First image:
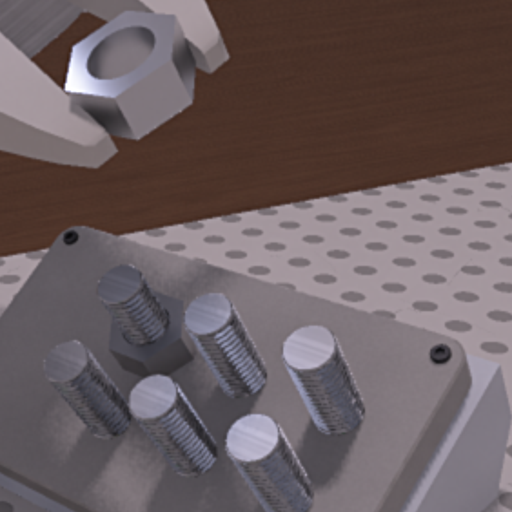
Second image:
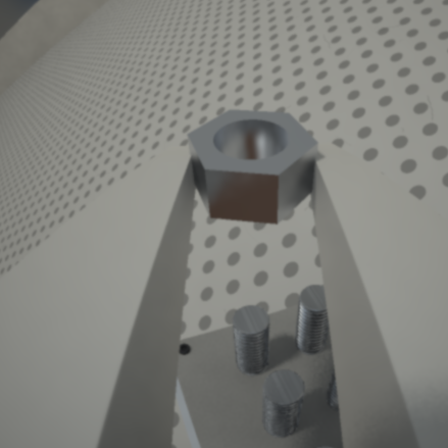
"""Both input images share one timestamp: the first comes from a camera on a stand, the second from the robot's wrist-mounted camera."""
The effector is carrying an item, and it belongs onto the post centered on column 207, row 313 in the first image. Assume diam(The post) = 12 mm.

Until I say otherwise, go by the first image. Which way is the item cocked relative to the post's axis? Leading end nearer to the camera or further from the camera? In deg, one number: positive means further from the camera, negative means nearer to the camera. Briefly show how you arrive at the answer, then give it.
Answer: If it were straight, the item would be seen about 51° from end-on
It's seen about 54° from end-on
Its rear end leans 54 - 51 = 3° further from the camera, so its leading end points nearer to the camera
Final answer: -3

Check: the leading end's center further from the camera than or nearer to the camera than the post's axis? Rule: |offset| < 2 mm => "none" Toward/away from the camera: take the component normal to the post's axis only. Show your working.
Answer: The first image: leading end at [143, 96], post at [207, 313]
The second image: leading end at [252, 186], post at [284, 386]
Let g be the gap along the axis, d the offset away from the first image's camera, and s the offset to the right in the first image
s ≈ 9.0 mm
In the first image it looks 38.8 mm out along the axis: 0.65 g + 0.76 d - 0.02 s = 38.8
In the second image it looks 34.0 mm out along the axis: 0.46 g - 0.88 d + 0.12 s = 34.0
Solving: g = 64.4 mm, d = -3.8 mm
Final answer: Nearer
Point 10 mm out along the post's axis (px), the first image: [192, 287]
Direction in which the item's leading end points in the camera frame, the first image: [0.43, 0.54, 0.73]
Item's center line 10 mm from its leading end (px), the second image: [251, 139]
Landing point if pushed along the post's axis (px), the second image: [256, 368]
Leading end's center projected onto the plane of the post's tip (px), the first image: [250, 305]
